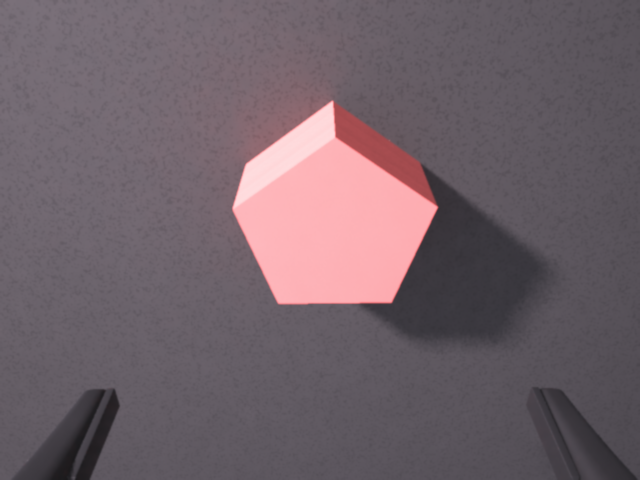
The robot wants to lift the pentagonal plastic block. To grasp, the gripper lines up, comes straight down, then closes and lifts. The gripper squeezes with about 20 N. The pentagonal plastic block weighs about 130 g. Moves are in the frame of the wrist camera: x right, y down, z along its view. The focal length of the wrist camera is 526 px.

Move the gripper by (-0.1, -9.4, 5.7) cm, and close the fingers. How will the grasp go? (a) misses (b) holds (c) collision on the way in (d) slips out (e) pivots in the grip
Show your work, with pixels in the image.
Open fingertips: (175, 87) and (462, 86)
Their height above the table: 1.6 cm
Way in: clear.
Between the pads: nothing. They close 0.7 cm to the side of it.
Answer: a
